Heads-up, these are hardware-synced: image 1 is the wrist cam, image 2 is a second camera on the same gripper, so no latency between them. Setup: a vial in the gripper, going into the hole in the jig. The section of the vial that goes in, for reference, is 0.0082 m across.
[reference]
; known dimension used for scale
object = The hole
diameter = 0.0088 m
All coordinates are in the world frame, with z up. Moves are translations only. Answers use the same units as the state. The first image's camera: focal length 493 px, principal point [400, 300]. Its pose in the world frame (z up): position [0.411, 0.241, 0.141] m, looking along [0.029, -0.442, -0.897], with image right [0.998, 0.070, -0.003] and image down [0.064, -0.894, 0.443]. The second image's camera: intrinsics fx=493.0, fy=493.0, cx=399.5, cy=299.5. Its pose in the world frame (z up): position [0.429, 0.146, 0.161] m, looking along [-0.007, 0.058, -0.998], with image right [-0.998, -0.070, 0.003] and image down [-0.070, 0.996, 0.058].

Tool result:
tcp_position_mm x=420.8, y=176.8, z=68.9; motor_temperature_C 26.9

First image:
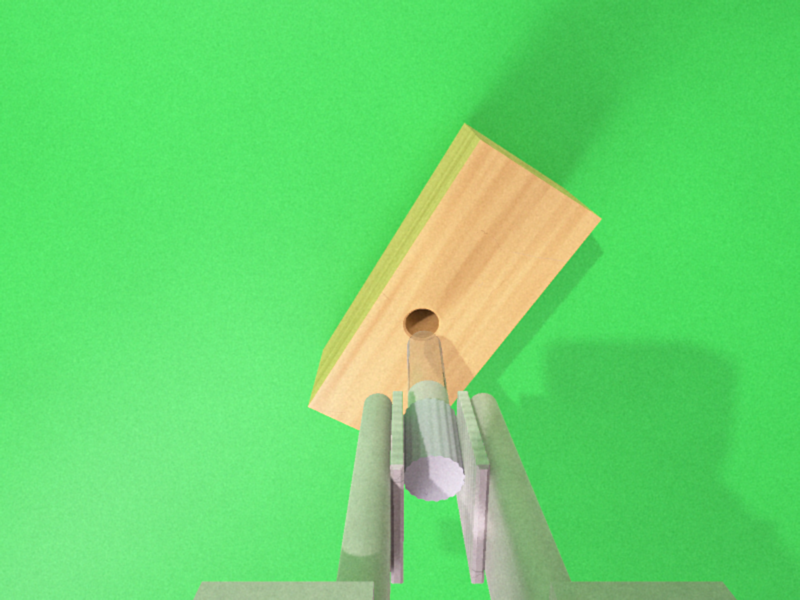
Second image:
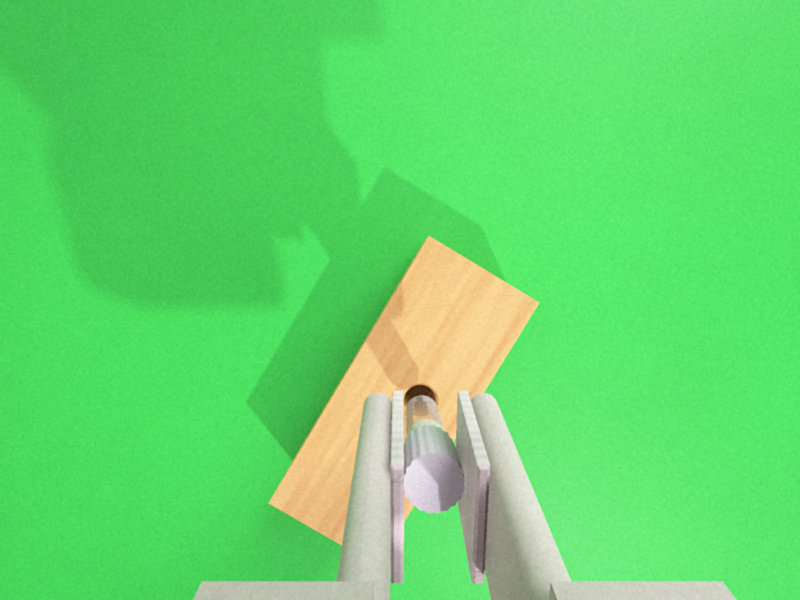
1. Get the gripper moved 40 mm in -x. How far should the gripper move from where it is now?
x=-40.0, y=0.0, z=0.0
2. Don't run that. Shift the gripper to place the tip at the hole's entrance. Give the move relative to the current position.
x=-0.1, y=0.1, z=-9.5
